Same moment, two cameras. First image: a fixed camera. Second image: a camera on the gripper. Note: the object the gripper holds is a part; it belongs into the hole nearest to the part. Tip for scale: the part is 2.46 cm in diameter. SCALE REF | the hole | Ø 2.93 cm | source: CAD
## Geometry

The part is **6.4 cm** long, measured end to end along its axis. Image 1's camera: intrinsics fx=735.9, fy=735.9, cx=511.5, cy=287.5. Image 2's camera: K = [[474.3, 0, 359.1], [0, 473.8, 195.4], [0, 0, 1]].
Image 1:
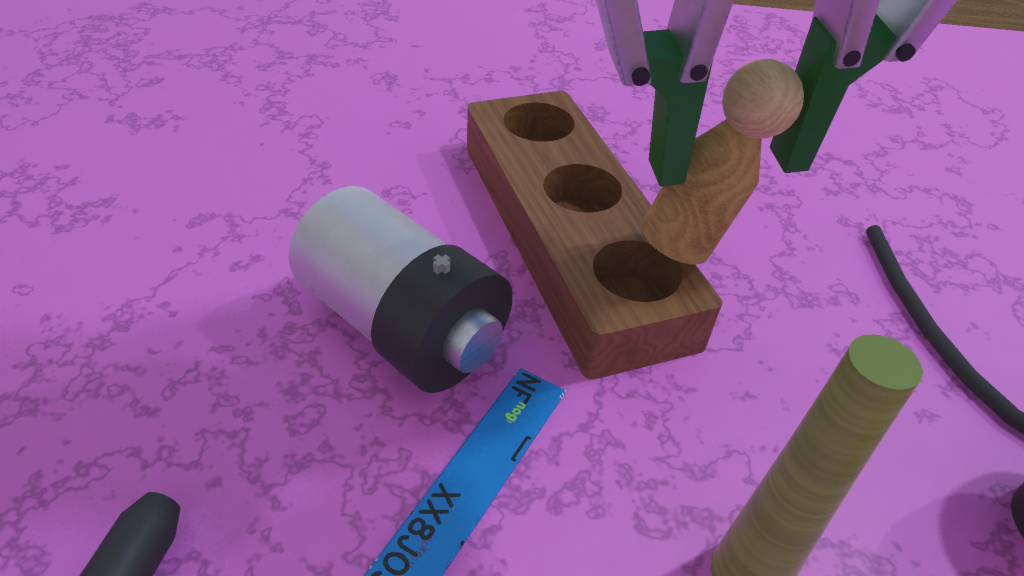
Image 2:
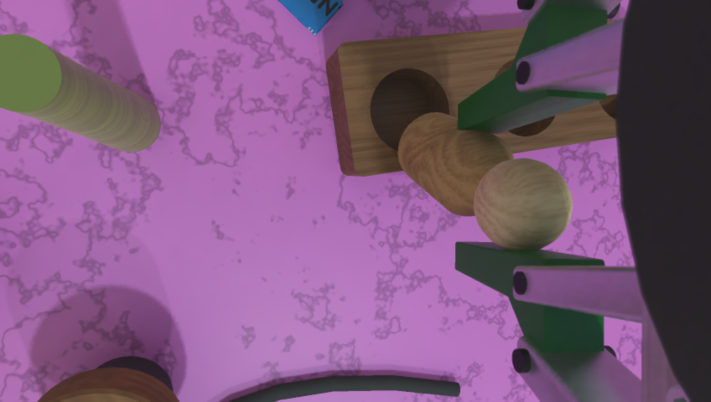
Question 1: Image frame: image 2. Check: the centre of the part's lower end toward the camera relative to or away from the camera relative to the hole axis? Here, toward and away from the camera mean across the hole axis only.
Away
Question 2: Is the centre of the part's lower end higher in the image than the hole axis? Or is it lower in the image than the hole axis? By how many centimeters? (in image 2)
Lower, 1.40 cm
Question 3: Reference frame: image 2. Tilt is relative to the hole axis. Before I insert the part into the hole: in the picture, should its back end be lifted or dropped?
Lifted
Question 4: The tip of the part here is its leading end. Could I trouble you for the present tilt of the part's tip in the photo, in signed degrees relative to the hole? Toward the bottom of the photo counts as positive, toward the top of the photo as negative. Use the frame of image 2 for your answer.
-17°
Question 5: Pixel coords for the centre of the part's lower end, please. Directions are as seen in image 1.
(674, 240)
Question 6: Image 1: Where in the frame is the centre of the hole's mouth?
(637, 269)
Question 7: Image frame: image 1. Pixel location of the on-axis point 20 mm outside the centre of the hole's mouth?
(648, 222)
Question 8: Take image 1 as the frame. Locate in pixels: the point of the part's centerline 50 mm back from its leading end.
(756, 108)
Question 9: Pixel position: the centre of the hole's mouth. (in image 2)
(410, 110)
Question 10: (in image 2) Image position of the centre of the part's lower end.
(431, 148)
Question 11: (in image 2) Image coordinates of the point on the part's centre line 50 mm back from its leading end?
(514, 200)
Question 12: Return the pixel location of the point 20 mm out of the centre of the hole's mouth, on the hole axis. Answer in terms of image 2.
(434, 103)
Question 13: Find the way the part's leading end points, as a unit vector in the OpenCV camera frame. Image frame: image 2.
[-0.26, -0.34, 0.90]
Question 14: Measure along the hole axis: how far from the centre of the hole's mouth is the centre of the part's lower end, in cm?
0.70 cm
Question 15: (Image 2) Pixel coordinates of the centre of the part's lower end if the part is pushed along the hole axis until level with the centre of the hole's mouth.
(423, 149)
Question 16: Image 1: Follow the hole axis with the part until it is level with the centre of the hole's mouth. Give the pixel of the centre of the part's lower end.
(670, 256)
